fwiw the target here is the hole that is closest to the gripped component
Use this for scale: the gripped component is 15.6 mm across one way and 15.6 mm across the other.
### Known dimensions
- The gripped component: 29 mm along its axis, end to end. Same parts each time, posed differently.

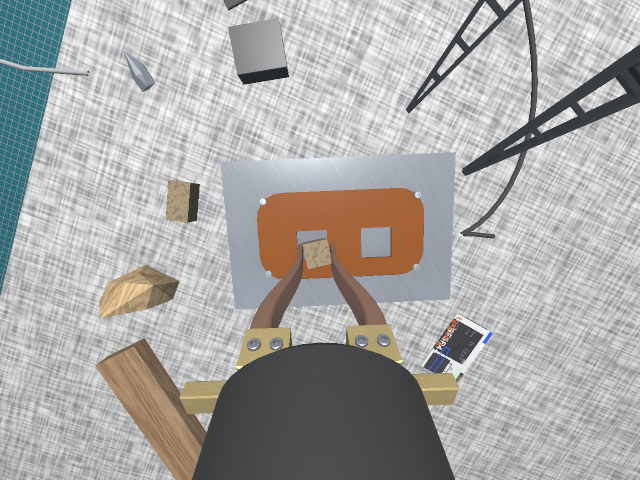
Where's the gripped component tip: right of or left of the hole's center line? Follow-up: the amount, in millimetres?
1.8 mm right
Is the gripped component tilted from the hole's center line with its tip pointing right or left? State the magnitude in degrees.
3 degrees left
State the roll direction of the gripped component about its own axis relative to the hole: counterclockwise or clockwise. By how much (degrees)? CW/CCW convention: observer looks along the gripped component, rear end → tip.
10 degrees counterclockwise
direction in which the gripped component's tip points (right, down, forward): [-0.07, -0.03, 1.00]

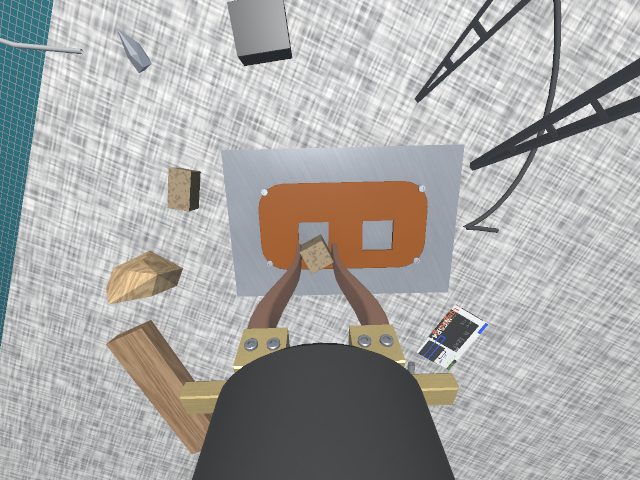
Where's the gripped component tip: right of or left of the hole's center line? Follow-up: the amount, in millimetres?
2.7 mm right
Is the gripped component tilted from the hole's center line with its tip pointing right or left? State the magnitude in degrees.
1 degree left
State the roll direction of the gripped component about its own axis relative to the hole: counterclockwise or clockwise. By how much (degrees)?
27 degrees counterclockwise
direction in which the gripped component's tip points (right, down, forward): [-0.02, -0.16, 0.99]
